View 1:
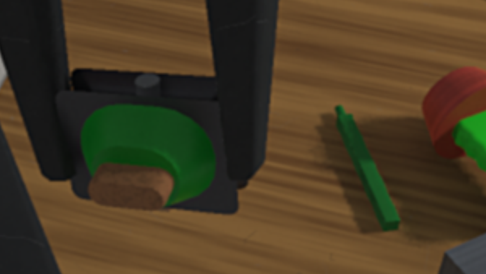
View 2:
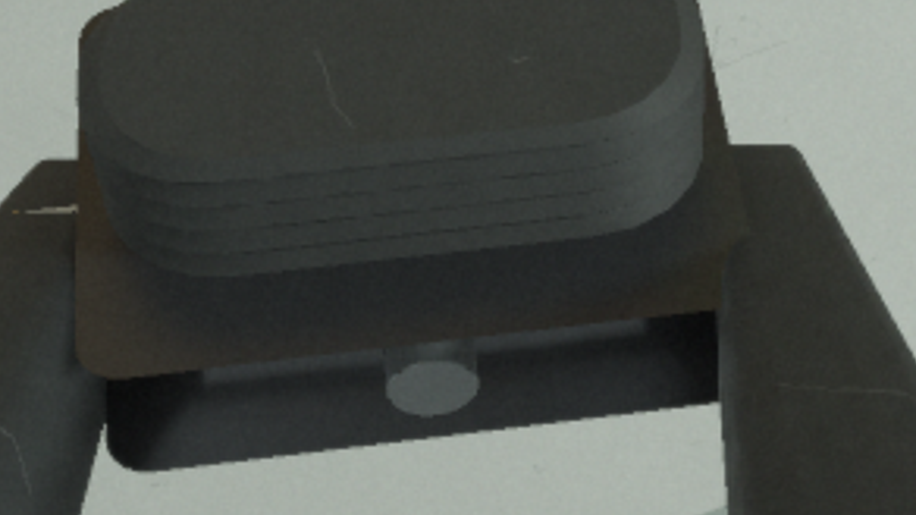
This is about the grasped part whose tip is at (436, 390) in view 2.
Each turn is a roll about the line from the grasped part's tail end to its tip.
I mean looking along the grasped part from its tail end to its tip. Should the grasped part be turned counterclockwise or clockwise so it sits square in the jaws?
Clockwise
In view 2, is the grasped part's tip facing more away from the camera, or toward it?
Away
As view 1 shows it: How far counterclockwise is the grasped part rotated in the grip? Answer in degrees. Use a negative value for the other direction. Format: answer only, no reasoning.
-7
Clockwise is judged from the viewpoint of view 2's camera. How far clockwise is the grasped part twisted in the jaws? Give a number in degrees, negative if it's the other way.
-7
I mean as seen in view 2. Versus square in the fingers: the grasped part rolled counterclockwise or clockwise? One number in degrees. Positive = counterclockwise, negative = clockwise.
7
